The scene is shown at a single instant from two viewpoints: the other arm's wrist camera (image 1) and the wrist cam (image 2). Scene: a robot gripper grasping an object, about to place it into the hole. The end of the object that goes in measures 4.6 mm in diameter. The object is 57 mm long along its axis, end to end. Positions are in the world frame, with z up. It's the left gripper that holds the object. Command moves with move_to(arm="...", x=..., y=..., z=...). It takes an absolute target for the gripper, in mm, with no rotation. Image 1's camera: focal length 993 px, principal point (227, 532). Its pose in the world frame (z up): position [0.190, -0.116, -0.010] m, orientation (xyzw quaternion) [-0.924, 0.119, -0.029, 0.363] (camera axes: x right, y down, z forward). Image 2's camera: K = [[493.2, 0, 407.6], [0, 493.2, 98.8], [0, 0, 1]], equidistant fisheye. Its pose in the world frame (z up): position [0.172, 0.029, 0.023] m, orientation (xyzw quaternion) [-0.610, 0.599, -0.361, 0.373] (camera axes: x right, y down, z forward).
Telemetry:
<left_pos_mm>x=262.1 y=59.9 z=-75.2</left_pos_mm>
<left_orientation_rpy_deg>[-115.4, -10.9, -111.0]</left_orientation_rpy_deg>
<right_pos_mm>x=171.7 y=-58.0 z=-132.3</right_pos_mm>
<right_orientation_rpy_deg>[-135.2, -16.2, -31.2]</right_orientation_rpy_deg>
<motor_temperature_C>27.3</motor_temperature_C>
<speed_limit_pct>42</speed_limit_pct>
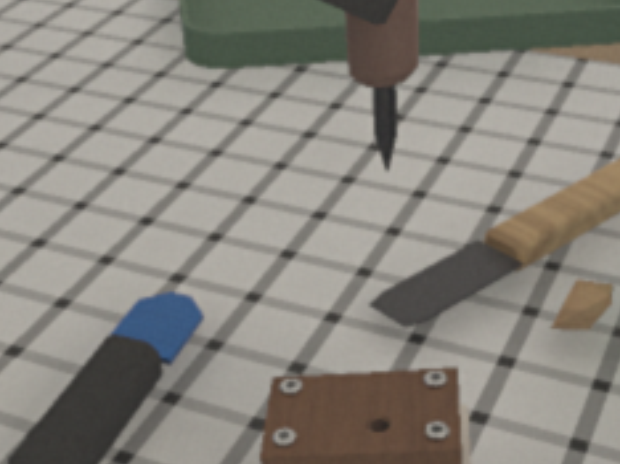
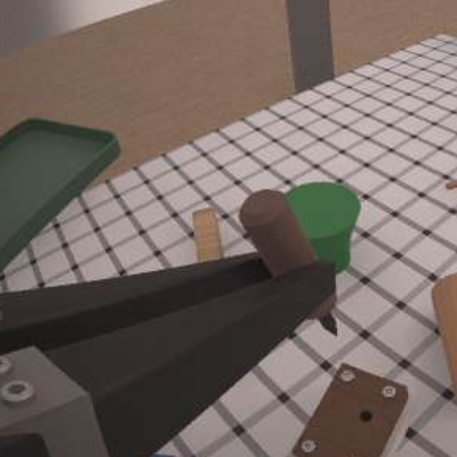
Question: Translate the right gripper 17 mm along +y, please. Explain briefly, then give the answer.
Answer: Now at x=171.7 y=-58.0 z=-132.3
Move by x=0.0 y=17.0 z=0.0
x: 171.7 + 0.0 = 171.7
y: -58.0 + 17.0 = -41.0
z: -132.3 + 0.0 = -132.3
Answer: move_to(arm="right", x=171.7, y=-41.0, z=-132.3)
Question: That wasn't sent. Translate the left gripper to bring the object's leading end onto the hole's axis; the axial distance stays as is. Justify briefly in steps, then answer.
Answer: Now at x=262.1 y=59.9 z=-75.2
Move by x=-6.2 y=-1.6 z=-0.7
x: 262.1 - 6.2 = 255.9
y: 59.9 - 1.6 = 58.3
z: -75.2 - 0.7 = -75.9
Answer: move_to(arm="left", x=255.9, y=58.3, z=-75.9)
